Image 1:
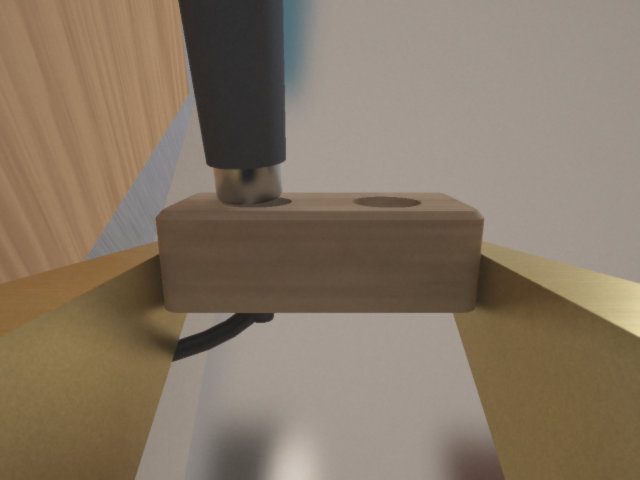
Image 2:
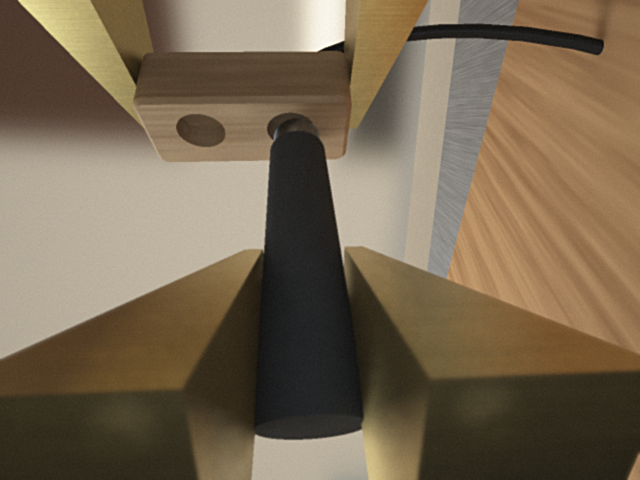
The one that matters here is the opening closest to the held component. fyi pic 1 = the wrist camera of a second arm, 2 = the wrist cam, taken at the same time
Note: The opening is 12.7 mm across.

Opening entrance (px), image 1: [257, 201]
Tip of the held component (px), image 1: [250, 195]
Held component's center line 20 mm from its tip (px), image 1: [239, 80]
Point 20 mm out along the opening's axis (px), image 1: [253, 86]
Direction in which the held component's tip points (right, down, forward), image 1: [0.02, 0.92, 0.39]
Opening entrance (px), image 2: [290, 130]
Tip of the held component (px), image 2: [296, 136]
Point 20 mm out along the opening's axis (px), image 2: [291, 192]
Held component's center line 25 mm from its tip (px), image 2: [300, 206]
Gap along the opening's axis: 1.0 mm
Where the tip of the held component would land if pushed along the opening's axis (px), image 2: [296, 133]
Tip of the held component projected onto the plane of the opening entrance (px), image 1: [250, 200]
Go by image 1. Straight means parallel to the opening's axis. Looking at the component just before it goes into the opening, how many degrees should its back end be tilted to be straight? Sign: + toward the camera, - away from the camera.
-8°
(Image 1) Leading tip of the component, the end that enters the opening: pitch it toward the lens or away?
Toward the lens
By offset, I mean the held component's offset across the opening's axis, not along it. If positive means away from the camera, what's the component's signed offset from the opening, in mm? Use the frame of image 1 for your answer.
+1.4 mm
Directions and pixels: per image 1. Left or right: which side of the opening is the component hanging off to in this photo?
left
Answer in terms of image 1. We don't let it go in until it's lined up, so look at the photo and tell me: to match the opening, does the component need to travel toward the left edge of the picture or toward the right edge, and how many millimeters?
Toward the right edge, 1.3 mm
